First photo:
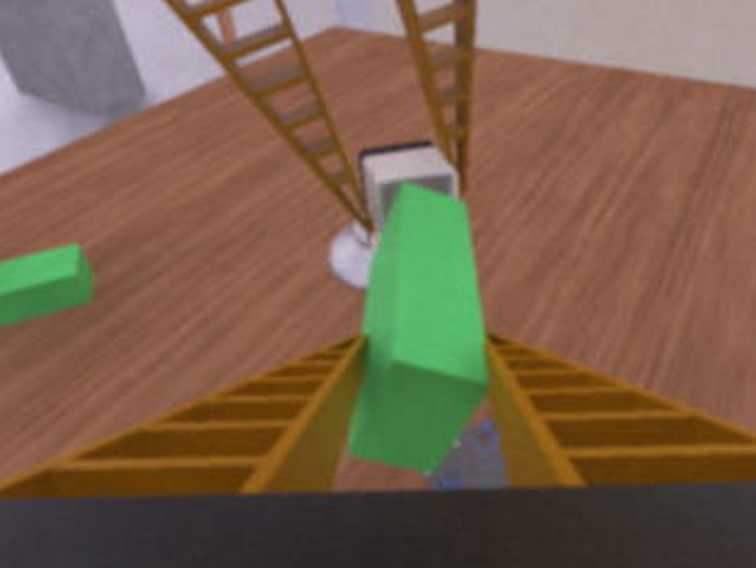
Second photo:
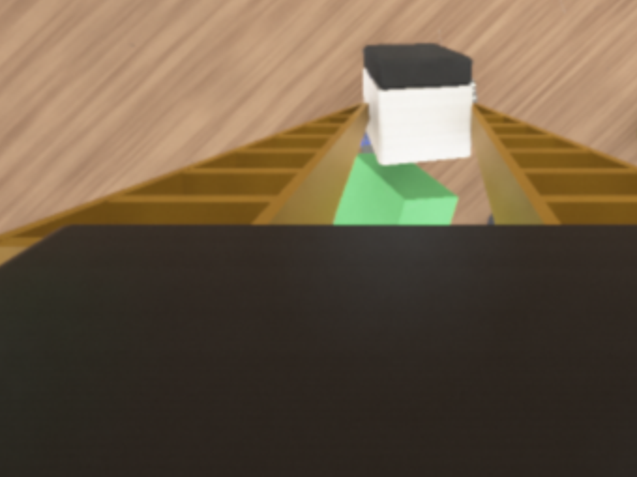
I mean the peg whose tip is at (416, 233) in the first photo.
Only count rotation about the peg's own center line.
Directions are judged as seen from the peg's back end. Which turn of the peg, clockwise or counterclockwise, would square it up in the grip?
counterclockwise

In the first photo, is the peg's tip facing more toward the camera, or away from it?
away

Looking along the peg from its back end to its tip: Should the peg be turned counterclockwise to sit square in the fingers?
yes

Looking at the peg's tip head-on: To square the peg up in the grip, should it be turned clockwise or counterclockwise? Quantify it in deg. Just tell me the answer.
clockwise, 22 degrees
